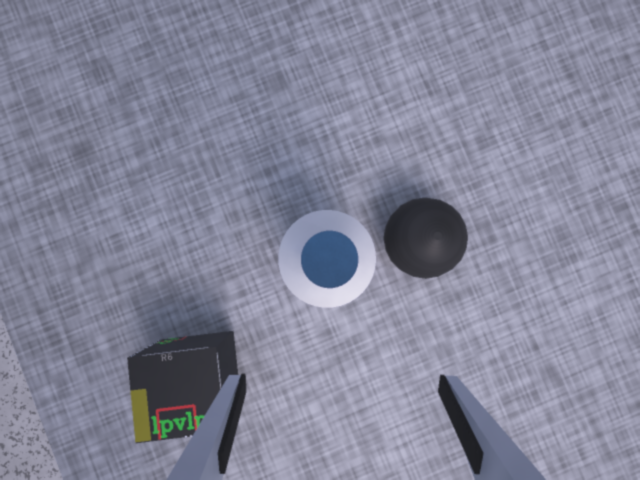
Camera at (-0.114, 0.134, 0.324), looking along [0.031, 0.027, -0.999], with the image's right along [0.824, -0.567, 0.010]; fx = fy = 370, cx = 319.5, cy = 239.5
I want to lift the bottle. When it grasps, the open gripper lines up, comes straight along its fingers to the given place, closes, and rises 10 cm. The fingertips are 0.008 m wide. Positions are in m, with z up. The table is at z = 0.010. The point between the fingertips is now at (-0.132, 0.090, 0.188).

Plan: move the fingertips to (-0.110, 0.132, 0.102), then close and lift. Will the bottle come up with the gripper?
Yes.

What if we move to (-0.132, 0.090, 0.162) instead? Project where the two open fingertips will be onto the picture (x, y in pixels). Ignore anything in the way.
(257, 361) and (419, 362)

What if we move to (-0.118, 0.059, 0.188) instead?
(327, 431) and (519, 431)

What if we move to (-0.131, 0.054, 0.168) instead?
(307, 436) and (475, 436)

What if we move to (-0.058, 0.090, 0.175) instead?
(404, 265) and (576, 266)

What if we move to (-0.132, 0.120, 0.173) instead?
(211, 307) and (384, 308)

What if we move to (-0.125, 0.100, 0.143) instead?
(264, 325) and (408, 326)

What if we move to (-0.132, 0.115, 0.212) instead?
(184, 340) and (417, 341)
